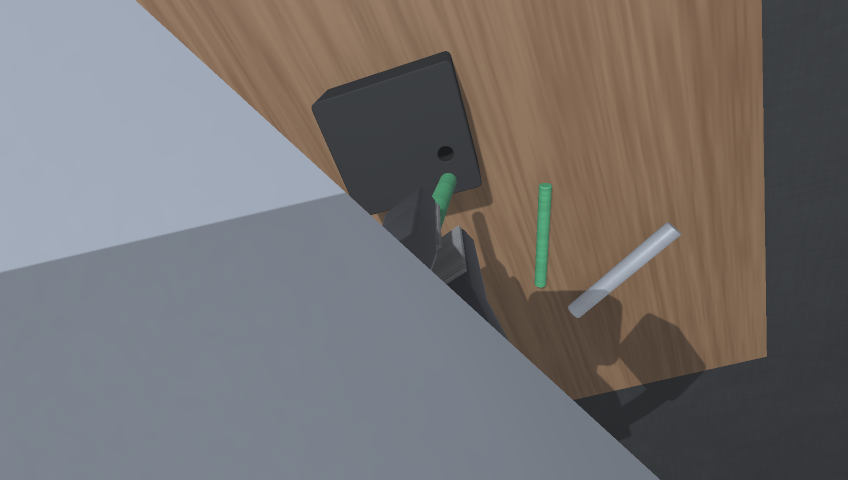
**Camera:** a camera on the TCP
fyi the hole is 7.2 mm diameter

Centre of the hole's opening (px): (445, 154)
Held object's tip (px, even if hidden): (448, 180)
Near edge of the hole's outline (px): (445, 146)
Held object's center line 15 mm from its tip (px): (444, 191)
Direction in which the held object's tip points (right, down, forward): [0.17, -0.41, 0.90]
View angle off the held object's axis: 17 deg
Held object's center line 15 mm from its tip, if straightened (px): (448, 197)
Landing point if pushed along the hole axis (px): (448, 159)
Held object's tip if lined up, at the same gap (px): (445, 174)

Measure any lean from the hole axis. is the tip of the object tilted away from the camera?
yes

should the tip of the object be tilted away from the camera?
no

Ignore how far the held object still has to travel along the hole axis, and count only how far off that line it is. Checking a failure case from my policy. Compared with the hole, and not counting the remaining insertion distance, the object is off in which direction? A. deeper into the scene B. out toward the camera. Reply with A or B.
A

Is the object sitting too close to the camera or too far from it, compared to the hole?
Too far

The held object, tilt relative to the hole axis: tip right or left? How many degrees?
7 deg right
